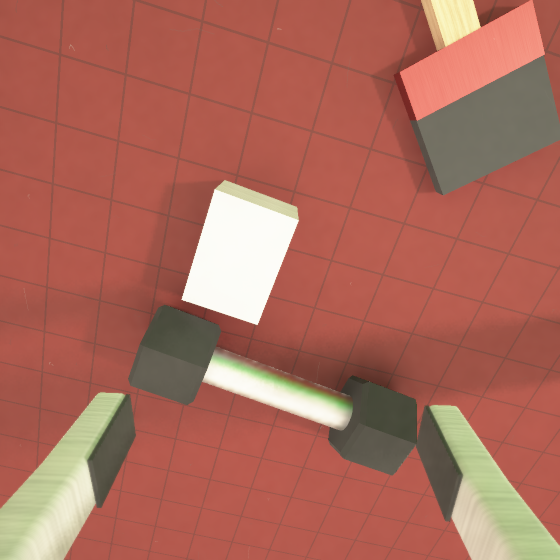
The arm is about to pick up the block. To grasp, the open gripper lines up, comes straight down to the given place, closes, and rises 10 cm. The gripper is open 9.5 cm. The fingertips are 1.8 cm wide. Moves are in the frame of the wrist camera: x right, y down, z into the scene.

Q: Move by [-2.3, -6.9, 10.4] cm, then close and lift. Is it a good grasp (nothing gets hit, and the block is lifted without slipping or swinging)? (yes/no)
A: yes

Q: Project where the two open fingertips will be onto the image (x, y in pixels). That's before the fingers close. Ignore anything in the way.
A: [160, 239] and [318, 244]

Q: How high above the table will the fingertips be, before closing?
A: 1.6 cm
